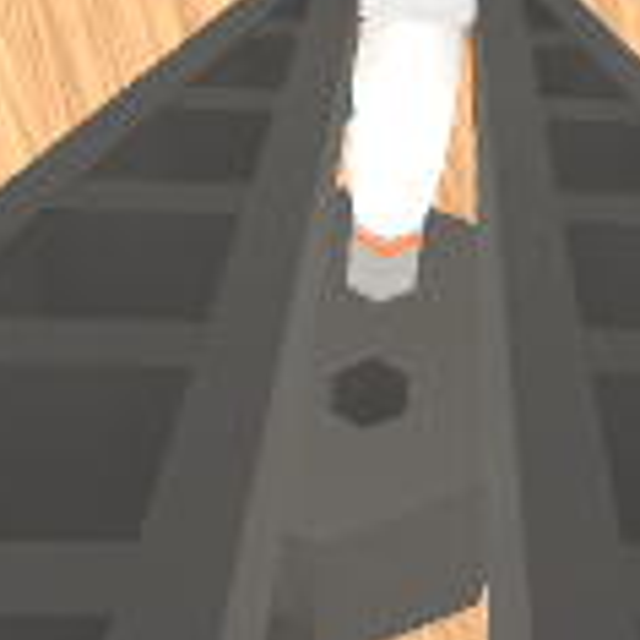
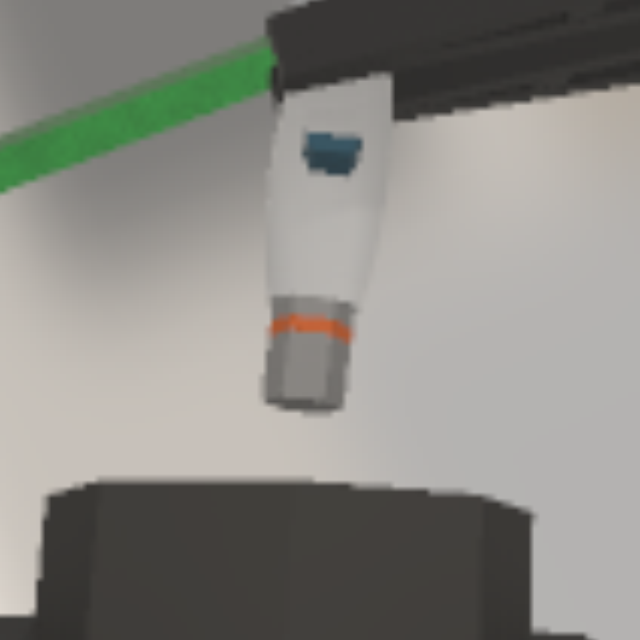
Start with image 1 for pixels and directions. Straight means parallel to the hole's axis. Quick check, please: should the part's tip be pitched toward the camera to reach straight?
Yes
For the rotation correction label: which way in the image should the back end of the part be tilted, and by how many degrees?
Left, 2.9°
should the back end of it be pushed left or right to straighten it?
left
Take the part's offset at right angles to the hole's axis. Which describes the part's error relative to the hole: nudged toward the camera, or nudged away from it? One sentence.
It's nudged away from the camera.
